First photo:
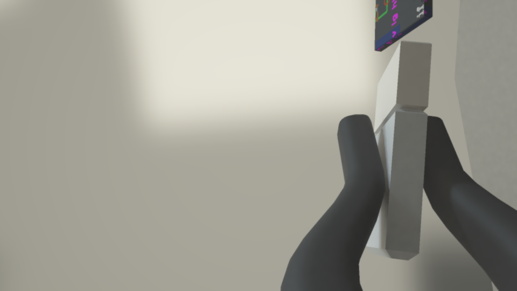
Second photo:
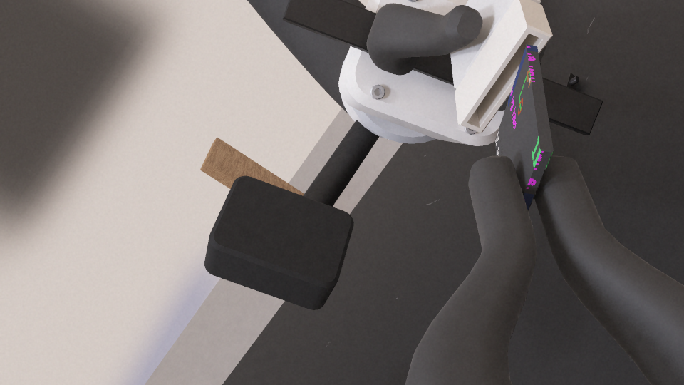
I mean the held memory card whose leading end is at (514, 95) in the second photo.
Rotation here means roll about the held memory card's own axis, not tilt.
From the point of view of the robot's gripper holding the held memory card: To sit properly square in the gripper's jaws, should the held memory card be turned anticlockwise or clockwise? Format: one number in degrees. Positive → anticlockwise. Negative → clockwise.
5
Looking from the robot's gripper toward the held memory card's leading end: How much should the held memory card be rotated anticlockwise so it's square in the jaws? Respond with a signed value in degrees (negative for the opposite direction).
5
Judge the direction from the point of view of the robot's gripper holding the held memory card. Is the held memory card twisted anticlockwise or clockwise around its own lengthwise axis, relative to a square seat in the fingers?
Clockwise
